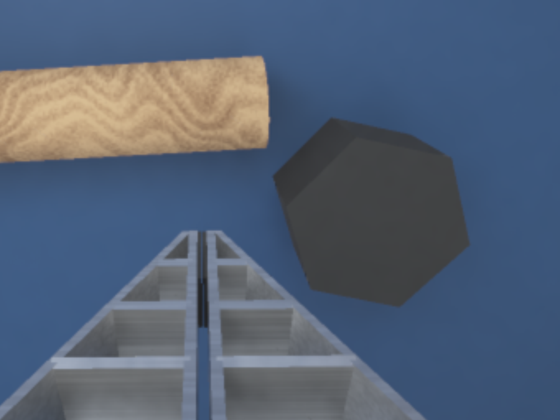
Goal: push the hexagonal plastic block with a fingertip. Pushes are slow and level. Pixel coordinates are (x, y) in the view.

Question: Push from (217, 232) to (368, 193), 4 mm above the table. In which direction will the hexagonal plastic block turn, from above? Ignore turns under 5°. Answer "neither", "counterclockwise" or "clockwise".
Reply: neither
